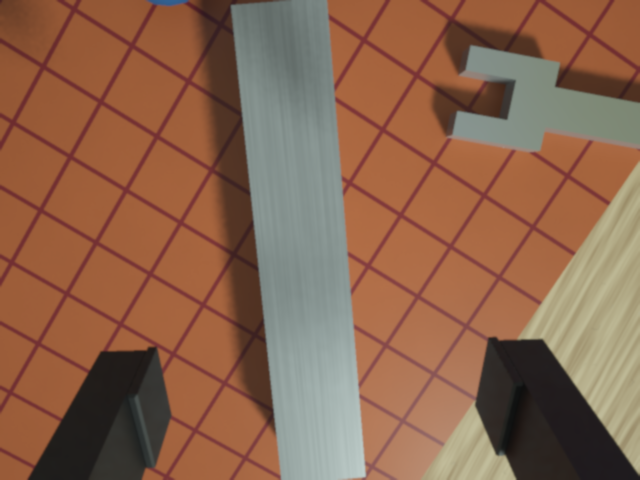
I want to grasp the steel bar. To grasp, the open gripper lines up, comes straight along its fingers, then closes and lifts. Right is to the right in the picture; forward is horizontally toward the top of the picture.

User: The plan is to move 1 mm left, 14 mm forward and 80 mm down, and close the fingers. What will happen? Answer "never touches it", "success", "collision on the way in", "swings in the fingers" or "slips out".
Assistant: success

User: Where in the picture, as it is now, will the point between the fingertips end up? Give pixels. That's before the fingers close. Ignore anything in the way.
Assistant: (314, 261)

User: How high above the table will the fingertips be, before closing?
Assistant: 8 mm

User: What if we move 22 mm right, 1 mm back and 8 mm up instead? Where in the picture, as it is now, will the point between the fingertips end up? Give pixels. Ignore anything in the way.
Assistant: (420, 395)

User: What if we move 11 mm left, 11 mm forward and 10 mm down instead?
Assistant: (278, 321)

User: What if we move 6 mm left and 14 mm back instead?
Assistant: (300, 431)

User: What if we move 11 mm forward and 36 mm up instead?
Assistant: (333, 402)
